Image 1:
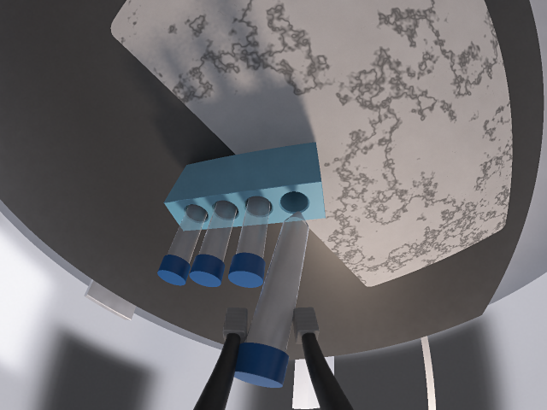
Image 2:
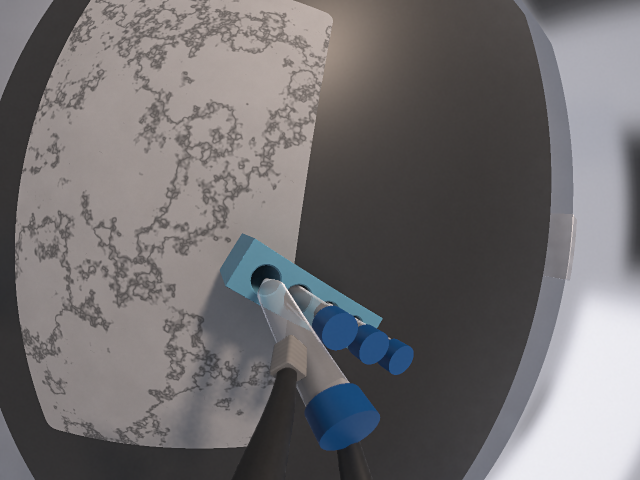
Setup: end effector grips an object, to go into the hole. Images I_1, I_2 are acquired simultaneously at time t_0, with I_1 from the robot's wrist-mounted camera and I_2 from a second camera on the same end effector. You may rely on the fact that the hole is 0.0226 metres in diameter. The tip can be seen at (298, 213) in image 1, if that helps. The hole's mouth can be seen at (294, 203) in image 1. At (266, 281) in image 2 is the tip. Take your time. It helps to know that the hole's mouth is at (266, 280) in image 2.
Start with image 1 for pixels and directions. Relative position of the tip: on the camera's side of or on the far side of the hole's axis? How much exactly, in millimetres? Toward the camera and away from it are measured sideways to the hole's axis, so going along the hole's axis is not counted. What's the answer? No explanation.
0.3 mm to the camera's side
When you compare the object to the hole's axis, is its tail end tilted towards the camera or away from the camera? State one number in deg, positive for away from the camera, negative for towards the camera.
-10
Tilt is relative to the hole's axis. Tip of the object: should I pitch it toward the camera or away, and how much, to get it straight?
Toward, 10°
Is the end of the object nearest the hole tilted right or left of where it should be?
right
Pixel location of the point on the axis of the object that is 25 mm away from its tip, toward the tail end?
(293, 235)
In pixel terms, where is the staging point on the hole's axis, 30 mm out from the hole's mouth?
(293, 231)
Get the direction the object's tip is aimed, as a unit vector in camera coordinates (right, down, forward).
[0.22, -0.55, 0.81]
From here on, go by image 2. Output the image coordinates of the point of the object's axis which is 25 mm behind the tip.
(275, 299)
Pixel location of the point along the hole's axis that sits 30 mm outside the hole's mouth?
(277, 291)
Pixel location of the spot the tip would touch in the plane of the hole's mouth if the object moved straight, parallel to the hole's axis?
(262, 277)
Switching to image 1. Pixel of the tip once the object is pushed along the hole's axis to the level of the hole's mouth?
(298, 202)
